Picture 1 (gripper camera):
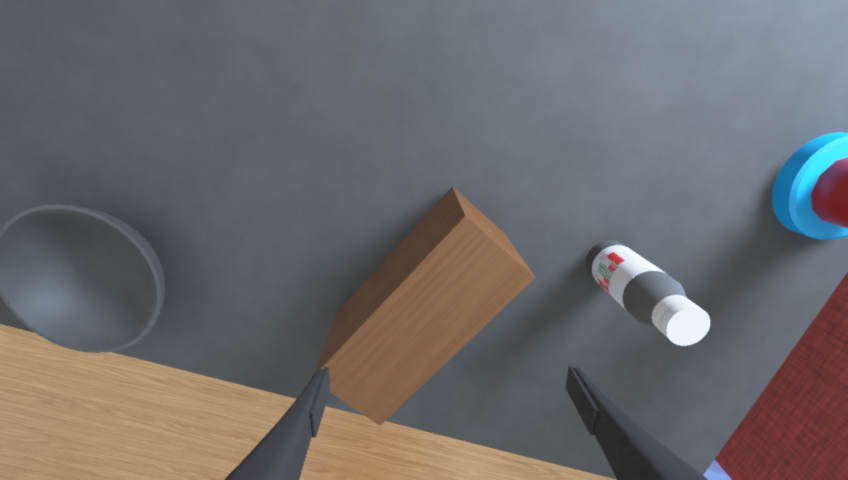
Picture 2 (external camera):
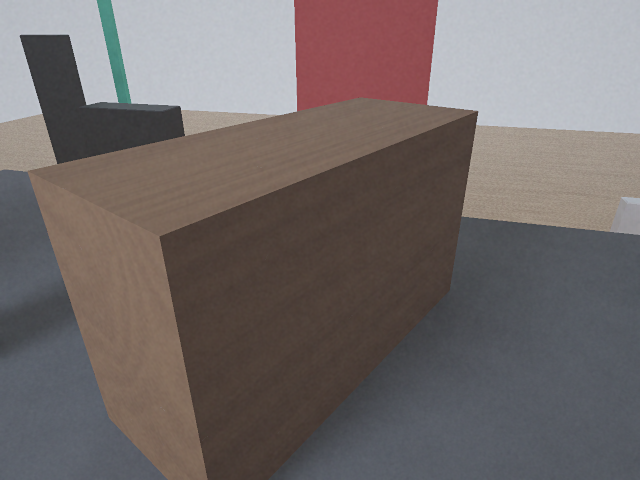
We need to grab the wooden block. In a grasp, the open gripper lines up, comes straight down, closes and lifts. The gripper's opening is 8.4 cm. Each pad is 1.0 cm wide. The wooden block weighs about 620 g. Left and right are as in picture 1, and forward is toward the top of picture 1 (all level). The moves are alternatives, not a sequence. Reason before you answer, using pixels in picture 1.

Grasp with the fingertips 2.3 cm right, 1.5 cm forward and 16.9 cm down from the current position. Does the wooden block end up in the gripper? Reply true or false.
Open fingertips: (405, 214) and (518, 214)
Their height above the table: 5.8 cm
Way in: clear.
The fingers overlap it by 4.0 cm from their tips.
They meet a corner or a slope.
That's too steep for friction to hold.
Answer: false

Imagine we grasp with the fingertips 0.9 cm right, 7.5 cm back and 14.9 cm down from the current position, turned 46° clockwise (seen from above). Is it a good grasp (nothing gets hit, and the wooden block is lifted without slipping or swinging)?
Open fingertips: (403, 299) and (479, 368)
Their height above the table: 7.7 cm
Way in: a finger hits the wooden block at (397, 316).
Answer: No.

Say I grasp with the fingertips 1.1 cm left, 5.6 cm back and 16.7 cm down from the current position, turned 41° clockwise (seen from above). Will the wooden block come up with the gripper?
Open fingertips: (375, 270) and (455, 333)
Their height above the table: 5.9 cm
Way in: clear.
The fingers overlap it by 3.9 cm from their tips.
Width at the pads: 6.4 cm
Once gripped, the pads press on it head-on.
Weight: about 620 g
Center of mass: (418, 298), 0.2 cm horizontally from the middle of where it's gripped
The pads can hold that.
Answer: Yes

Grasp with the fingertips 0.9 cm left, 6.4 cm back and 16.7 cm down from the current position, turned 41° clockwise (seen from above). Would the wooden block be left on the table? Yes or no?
Open fingertips: (378, 279) and (458, 341)
Their height above the table: 6.0 cm
Way in: clear.
The fingers overlap it by 3.8 cm from their tips.
Width at the pads: 6.4 cm
Once gripped, the pads press on it head-on.
Weight: about 620 g
Center of mass: (418, 298), 0.5 cm horizontally from the middle of where it's gripped
The pads can hold that.
Answer: No

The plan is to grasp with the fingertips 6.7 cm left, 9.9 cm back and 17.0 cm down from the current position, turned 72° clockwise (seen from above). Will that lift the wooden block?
Open fingertips: (330, 304) and (366, 388)
Their height above the table: 5.6 cm
Way in: clear.
The fingers overlap it by 4.2 cm from their tips.
They meet a corner or a slope.
That's too steep for friction to hold.
Answer: No

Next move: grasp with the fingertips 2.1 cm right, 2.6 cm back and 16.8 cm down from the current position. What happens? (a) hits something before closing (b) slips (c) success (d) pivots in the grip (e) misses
Open fingertips: (404, 265) and (513, 265)
Their height above the table: 5.8 cm
Way in: a finger hits the wooden block at (528, 281).
Answer: a
